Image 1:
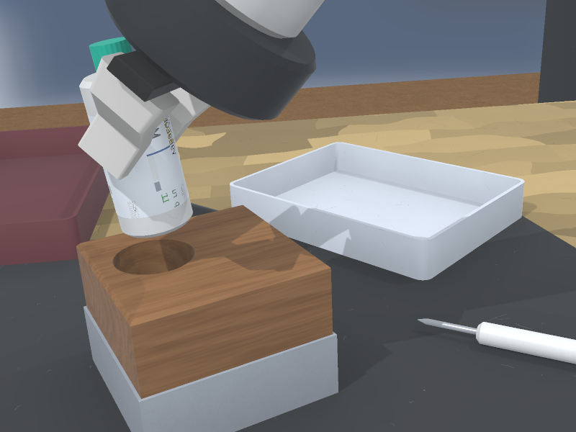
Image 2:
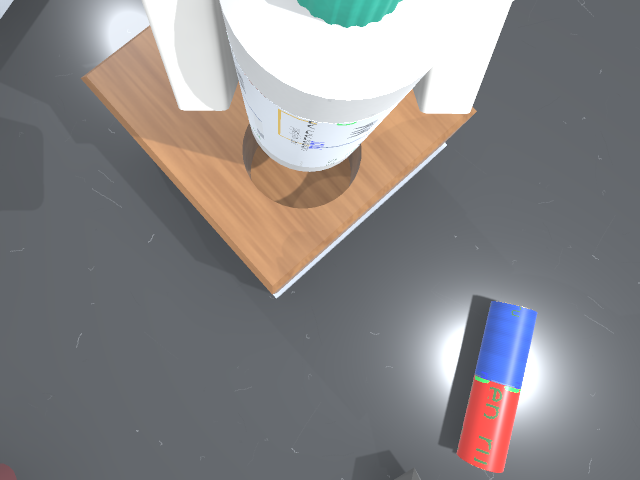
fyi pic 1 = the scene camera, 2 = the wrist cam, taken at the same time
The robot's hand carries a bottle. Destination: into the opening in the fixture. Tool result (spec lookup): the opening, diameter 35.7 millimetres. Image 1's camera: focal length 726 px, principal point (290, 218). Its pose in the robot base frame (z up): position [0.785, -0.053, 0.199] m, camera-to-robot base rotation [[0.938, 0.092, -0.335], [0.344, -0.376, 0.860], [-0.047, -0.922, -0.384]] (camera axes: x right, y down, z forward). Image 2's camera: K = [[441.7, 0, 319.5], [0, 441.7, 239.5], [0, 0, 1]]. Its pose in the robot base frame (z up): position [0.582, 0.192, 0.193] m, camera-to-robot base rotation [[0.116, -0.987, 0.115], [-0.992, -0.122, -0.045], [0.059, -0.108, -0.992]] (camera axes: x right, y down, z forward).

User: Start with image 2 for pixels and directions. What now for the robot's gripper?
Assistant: Swing the bottle's rear end 3° left and 7° away from the camera, pivoting on its leading end. Shift the bottle 4.6 mm toward the camera. Then push it straight in.
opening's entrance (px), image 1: (154, 256)
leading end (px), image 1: (158, 224)
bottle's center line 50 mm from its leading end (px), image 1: (127, 111)
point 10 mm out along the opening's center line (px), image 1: (151, 235)
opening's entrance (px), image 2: (302, 149)
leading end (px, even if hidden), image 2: (307, 114)
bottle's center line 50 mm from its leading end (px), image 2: (330, 25)
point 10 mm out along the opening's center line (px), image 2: (303, 138)
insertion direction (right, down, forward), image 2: [-0.06, 0.11, 0.99]
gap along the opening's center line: 16.1 mm
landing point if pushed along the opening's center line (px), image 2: (306, 135)
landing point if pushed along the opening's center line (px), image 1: (162, 257)
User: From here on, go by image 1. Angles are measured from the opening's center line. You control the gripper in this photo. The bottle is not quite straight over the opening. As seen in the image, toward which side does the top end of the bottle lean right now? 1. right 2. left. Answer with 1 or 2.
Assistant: 2
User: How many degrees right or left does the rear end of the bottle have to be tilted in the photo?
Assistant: 7° right.
